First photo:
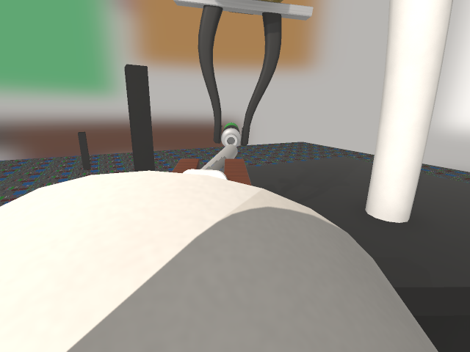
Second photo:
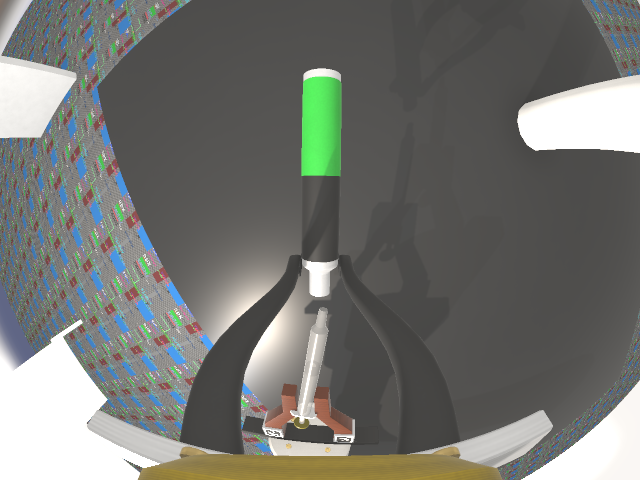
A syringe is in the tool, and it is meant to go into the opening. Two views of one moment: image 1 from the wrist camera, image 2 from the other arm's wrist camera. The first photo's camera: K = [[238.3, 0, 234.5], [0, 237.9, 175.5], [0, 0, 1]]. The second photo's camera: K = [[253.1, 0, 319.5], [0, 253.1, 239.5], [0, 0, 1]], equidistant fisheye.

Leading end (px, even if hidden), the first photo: (233, 148)
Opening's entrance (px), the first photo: (231, 140)
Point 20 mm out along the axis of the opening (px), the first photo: (230, 144)
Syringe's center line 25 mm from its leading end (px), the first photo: (228, 153)
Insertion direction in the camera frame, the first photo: [-0.01, -0.27, 0.96]
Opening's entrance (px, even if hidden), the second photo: (319, 292)
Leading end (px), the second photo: (323, 309)
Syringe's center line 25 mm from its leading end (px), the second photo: (316, 345)
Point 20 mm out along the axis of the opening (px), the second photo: (319, 325)
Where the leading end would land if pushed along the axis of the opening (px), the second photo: (323, 289)
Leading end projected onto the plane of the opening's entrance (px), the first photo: (233, 145)
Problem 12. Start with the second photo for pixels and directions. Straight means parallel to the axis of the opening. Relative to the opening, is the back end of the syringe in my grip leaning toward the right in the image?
No
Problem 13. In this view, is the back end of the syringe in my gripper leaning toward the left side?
Yes
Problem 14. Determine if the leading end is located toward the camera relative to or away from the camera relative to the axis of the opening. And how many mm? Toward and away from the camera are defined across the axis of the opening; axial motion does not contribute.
Away, 4 mm
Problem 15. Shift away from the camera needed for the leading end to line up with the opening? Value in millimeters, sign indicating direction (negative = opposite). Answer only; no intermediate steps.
-4
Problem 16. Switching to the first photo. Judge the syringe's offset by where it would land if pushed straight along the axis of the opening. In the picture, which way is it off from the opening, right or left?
right
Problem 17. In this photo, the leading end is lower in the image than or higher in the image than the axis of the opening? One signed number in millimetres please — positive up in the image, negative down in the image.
-4
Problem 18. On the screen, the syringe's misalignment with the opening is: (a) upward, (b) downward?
(b) downward
